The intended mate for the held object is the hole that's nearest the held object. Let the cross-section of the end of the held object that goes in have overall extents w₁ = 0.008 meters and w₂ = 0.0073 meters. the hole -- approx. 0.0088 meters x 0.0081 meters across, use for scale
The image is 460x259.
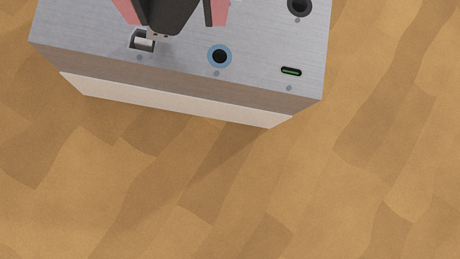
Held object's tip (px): (158, 31)
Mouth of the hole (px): (143, 40)
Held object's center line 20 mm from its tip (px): (170, 5)
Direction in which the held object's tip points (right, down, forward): [-0.39, 0.11, 0.91]
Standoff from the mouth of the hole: 5.5 mm
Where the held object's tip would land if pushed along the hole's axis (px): (158, 38)
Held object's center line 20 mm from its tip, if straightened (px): (154, 1)
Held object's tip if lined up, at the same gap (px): (141, 33)

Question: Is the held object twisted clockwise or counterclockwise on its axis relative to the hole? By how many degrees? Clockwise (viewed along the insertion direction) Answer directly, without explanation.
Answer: Counterclockwise, 7°

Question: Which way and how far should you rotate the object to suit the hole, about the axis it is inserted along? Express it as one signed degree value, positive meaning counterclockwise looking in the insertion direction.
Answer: -7°

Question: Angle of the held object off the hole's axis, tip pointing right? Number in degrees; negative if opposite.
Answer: -13

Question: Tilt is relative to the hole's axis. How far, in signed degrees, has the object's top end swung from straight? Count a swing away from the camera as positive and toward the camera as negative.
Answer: -4°

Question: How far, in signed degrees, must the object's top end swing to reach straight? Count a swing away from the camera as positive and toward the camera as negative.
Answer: +4°
